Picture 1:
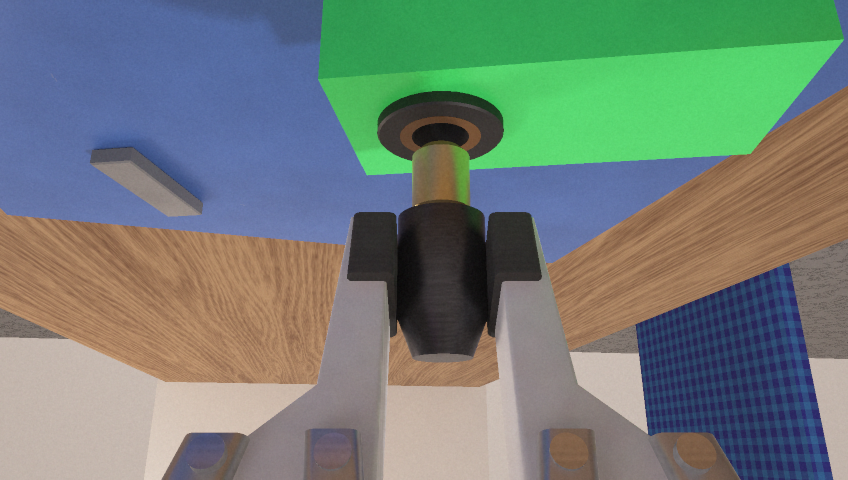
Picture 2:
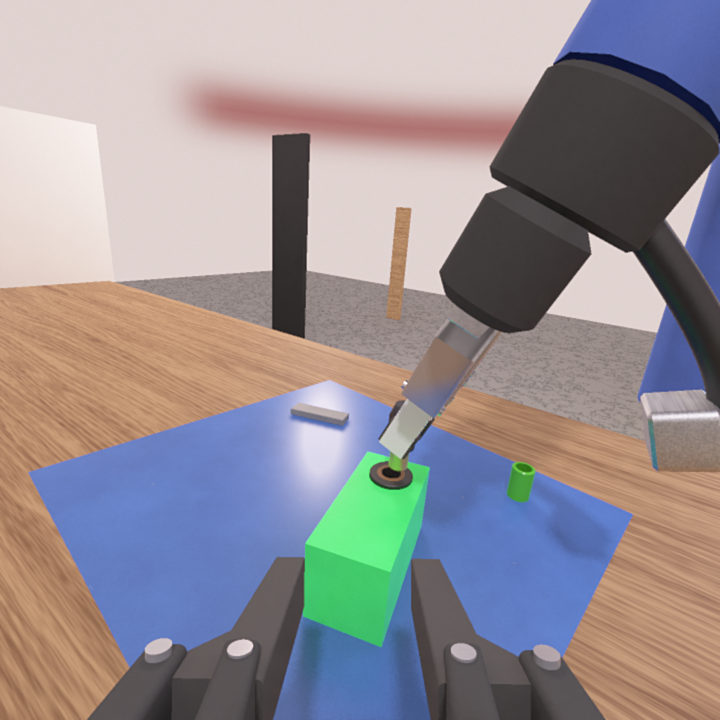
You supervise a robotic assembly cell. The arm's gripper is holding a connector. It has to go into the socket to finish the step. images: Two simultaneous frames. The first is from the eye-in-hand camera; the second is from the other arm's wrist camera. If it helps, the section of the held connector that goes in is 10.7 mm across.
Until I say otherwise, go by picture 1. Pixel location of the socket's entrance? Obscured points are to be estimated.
[440, 137]
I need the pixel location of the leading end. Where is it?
[440, 150]
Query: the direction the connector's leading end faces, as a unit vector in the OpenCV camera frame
[0.00, -0.94, 0.33]
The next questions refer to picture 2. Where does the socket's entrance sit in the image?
[391, 472]
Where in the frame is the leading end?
[397, 467]
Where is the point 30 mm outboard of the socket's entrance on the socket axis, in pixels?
[396, 425]
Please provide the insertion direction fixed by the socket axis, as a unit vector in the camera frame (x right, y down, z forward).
[-0.07, 0.94, 0.32]
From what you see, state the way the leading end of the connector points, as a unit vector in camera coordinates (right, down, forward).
[-0.07, 0.94, 0.33]
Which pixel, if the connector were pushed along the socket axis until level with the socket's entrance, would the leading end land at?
[396, 474]
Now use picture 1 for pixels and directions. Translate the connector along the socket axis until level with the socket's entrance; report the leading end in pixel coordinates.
[440, 128]
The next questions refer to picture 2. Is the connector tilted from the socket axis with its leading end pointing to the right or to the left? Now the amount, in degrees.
0°
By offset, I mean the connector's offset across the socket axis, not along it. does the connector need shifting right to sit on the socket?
no
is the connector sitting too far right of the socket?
yes
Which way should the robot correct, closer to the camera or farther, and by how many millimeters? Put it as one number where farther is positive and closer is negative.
+1 mm
